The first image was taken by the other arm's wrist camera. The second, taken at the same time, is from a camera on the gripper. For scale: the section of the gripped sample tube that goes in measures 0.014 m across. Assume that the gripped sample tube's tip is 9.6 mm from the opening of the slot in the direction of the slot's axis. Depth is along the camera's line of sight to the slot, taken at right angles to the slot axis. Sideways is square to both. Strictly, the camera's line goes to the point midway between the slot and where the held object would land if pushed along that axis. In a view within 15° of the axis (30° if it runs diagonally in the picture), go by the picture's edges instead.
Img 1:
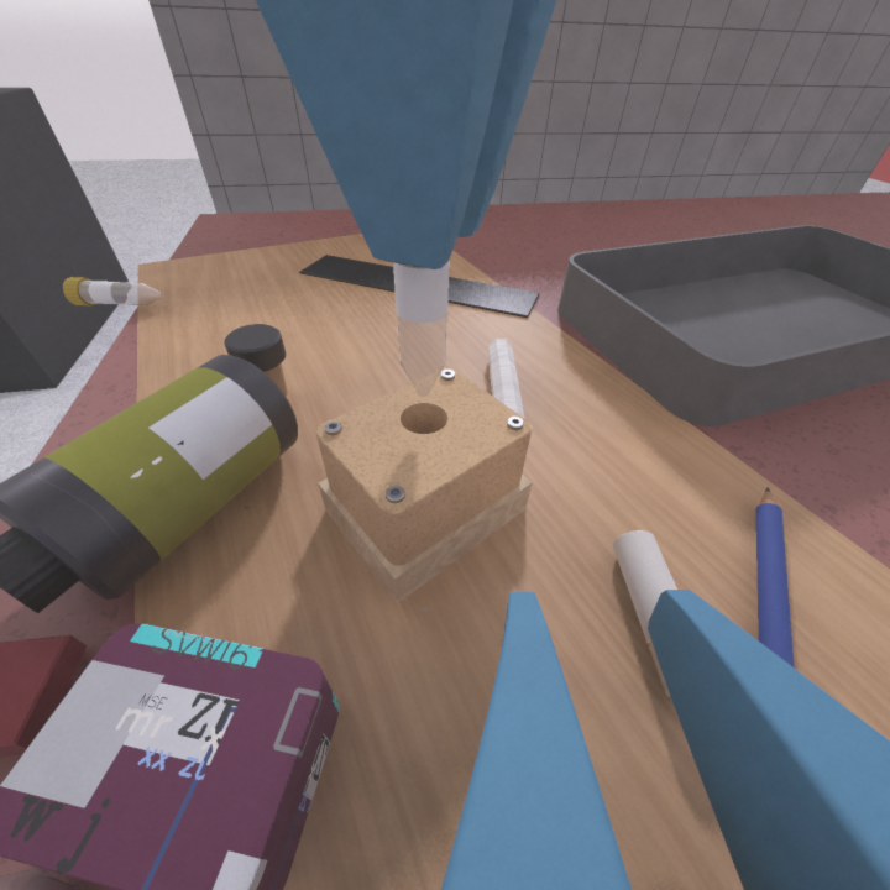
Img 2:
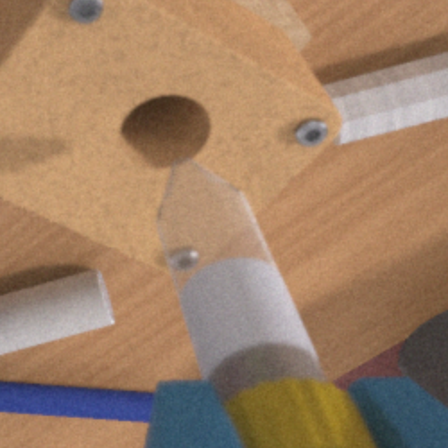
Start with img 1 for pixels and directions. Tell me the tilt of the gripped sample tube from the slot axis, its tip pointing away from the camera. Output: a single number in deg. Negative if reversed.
0

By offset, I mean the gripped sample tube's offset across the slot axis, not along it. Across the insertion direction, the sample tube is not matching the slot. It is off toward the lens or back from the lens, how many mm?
Back from the lens, 1 mm.

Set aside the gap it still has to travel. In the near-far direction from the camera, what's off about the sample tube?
It's too far from the camera.
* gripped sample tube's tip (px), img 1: x=423, y=393
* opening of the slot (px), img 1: x=424, y=417
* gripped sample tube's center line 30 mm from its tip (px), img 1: x=421, y=305
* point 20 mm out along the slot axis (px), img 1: x=423, y=367
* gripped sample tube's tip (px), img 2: x=182, y=165
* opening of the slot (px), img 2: x=164, y=132
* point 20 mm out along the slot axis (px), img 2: x=193, y=209
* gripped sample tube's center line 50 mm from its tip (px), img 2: x=283, y=433
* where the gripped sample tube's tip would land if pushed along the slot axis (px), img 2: x=169, y=130
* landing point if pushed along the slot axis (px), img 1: x=423, y=416
